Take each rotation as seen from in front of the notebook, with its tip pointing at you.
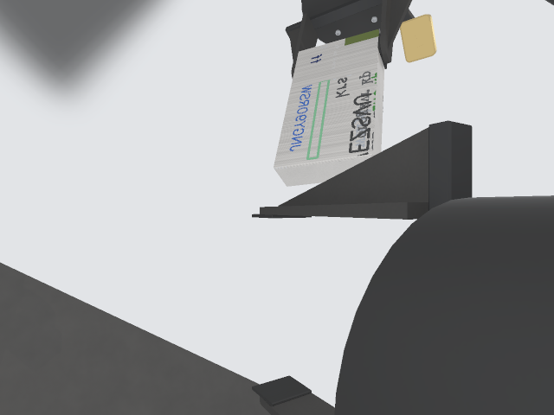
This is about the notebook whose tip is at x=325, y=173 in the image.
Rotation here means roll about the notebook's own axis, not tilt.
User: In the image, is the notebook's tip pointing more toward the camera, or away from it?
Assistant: Toward
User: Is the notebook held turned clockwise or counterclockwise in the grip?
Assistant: Clockwise
